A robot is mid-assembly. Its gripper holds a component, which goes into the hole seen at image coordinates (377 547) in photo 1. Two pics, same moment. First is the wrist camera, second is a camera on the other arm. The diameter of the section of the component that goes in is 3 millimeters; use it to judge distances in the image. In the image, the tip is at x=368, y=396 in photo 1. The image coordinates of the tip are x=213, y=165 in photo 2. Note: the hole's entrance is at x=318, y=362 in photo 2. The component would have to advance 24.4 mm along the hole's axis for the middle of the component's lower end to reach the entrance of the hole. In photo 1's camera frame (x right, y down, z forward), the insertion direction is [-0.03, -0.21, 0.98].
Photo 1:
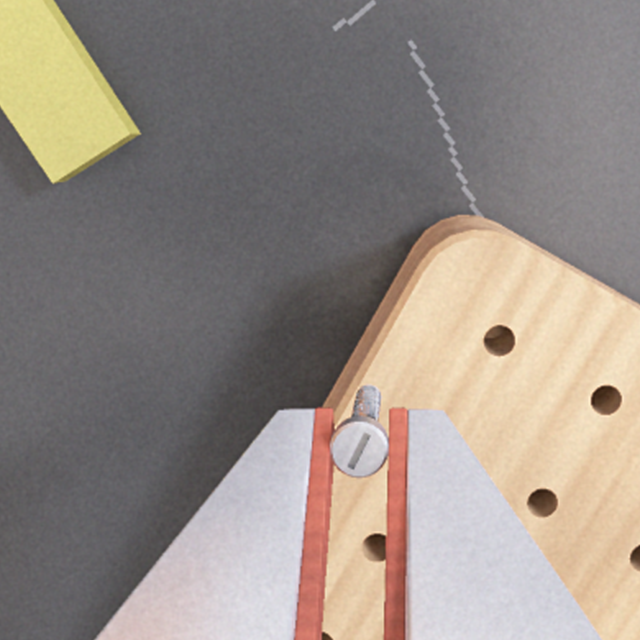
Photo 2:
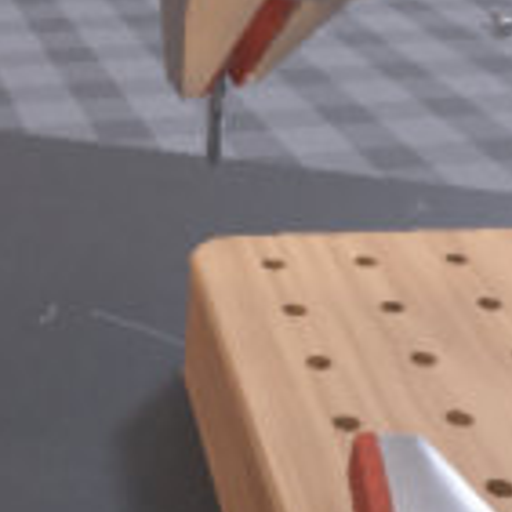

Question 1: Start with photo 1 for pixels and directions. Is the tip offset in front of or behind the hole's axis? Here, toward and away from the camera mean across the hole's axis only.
In front

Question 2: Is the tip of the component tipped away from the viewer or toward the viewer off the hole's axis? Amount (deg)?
0°
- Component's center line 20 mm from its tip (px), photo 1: x=359, y=447
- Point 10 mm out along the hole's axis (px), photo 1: x=376, y=576
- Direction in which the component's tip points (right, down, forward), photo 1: [0.00, -0.20, 0.98]
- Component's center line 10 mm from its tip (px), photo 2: x=215, y=108
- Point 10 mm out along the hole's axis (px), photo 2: x=325, y=309
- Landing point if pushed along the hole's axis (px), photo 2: x=204, y=292
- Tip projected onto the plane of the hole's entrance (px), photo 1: x=371, y=352

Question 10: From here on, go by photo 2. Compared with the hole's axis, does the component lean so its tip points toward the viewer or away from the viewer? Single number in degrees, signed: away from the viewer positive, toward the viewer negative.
1

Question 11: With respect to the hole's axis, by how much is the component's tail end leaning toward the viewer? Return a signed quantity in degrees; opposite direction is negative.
1
